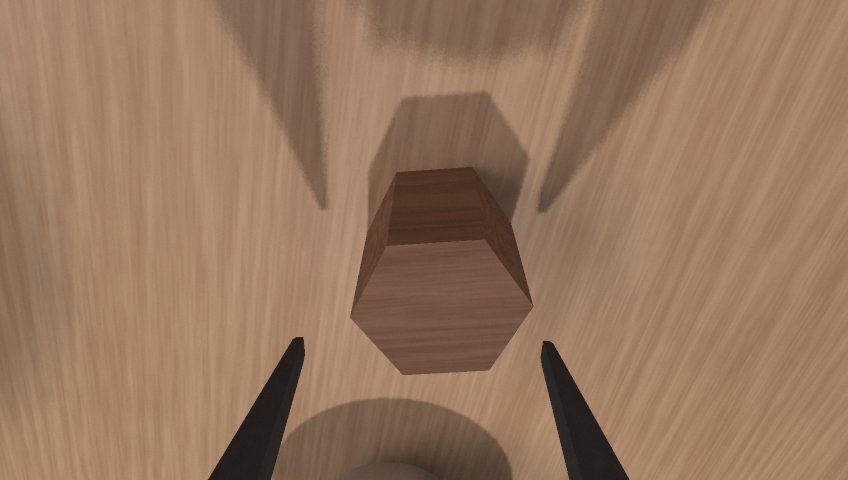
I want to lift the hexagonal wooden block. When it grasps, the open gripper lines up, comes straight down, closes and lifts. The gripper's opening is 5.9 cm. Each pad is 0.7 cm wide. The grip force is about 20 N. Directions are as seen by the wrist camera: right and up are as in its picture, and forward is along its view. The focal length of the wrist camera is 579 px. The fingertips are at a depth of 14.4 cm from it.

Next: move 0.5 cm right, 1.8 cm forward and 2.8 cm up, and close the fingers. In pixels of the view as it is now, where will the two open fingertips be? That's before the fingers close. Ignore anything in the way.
[335, 233] and [546, 237]

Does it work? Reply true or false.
true

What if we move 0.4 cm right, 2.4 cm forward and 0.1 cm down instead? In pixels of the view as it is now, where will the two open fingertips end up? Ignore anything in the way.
[334, 332] and [537, 335]

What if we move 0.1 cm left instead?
[302, 345] and [539, 349]

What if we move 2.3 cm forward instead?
[321, 331] and [525, 335]
